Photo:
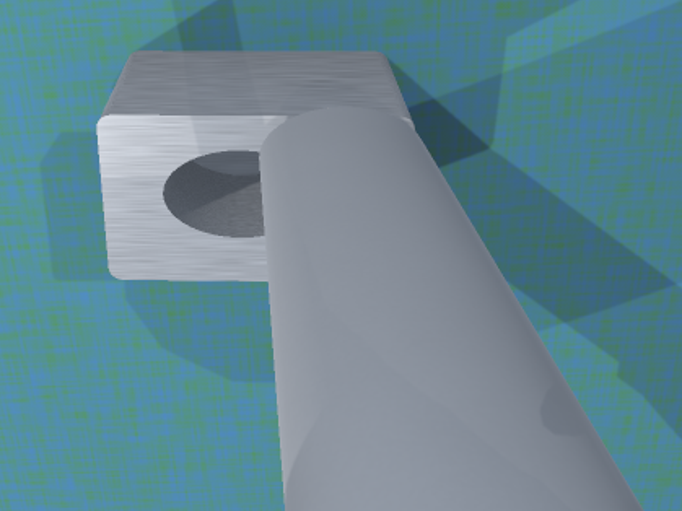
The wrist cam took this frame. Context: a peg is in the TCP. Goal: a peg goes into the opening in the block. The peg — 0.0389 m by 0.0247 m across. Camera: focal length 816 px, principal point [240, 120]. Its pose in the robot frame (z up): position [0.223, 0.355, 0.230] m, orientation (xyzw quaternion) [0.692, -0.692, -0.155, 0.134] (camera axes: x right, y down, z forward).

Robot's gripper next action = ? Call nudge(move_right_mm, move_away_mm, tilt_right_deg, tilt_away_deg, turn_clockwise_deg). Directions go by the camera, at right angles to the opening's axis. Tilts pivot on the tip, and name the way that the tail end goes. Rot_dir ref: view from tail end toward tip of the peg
nudge(-25.2, 13.8, -2, 4, 0)

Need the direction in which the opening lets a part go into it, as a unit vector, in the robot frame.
[0.00, 0.00, -1.00]

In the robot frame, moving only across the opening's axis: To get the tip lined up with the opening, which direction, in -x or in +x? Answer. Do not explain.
-x

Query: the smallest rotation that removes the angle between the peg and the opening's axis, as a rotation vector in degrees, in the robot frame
[-2, -4, 0]

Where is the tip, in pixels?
[341, 156]

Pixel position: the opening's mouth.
[240, 195]

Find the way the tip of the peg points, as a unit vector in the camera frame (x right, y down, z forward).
[-0.01, -0.34, 0.94]

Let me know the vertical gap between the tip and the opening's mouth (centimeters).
0.9 cm

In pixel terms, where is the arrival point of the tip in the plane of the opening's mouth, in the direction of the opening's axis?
[338, 140]

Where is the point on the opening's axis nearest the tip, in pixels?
[239, 212]
